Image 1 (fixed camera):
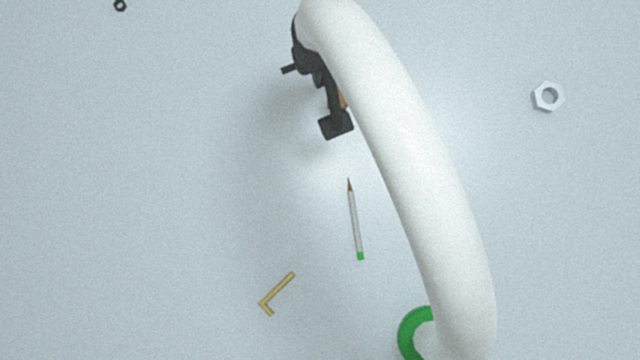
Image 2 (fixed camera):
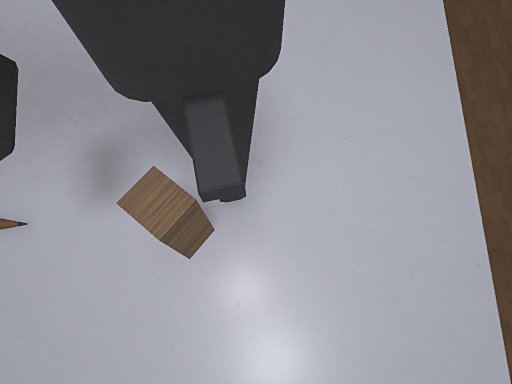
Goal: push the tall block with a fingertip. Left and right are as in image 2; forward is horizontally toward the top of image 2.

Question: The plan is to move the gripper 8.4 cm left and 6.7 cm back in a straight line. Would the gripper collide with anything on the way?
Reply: Yes
